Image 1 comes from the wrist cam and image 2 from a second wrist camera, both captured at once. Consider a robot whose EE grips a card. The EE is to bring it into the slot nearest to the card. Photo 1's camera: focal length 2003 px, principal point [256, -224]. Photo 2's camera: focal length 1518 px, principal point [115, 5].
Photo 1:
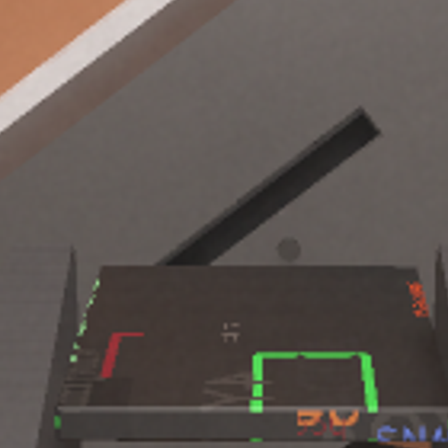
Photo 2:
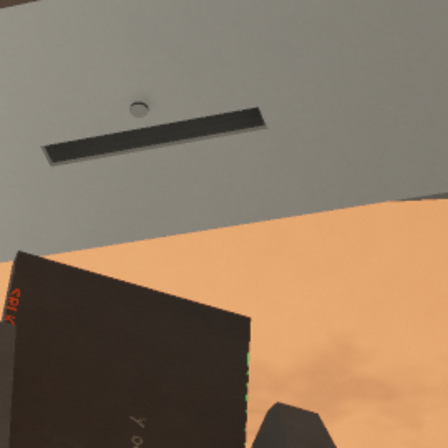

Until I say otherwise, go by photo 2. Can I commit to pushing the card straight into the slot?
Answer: Not yet. Twist the card 37.6 degrees counterclockwise, as seen from its tail end. Then guide it straight in.
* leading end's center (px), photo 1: [259, 278]
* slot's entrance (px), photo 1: [257, 208]
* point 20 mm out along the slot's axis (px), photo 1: [257, 272]
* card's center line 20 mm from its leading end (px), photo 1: [256, 362]
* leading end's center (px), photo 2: [132, 289]
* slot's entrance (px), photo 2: [152, 137]
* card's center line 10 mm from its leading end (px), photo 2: [122, 373]
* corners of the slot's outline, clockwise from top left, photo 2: [43, 147], [258, 108], [265, 127], [52, 164]
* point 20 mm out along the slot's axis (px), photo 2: [134, 280]
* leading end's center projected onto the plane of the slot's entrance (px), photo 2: [152, 136]
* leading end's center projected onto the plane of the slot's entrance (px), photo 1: [258, 209]
